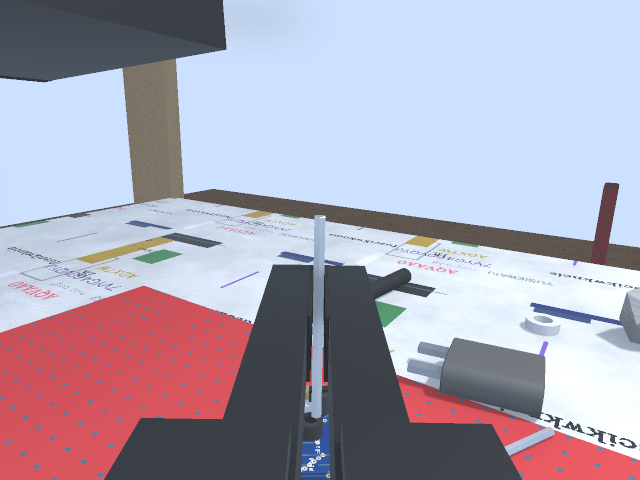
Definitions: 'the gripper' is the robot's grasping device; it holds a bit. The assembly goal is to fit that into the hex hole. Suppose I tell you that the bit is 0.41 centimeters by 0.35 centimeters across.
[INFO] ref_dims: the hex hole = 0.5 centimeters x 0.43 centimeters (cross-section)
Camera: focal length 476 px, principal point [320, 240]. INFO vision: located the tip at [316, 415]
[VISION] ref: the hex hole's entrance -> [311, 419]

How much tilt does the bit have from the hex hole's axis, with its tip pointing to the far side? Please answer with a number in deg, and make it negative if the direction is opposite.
0
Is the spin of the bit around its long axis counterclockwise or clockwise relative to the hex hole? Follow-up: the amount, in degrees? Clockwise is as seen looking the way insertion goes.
Unclear from this view: probably between 26° clockwise and 7° counterclockwise. A closer look or another angle would help.
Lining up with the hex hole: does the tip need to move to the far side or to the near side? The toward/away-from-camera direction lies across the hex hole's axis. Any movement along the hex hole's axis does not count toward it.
near side
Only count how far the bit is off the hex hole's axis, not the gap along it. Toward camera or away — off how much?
2 mm away from the camera.
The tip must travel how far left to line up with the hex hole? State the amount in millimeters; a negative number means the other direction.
2
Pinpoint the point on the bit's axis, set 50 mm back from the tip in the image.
[318, 286]
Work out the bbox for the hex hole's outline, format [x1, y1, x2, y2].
[305, 415, 317, 423]
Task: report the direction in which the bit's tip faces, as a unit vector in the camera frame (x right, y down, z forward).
[-0.02, 0.96, 0.26]
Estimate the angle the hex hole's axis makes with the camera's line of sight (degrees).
54°
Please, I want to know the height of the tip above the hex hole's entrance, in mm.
0 mm
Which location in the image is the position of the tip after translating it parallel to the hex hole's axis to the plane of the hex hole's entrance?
[316, 415]
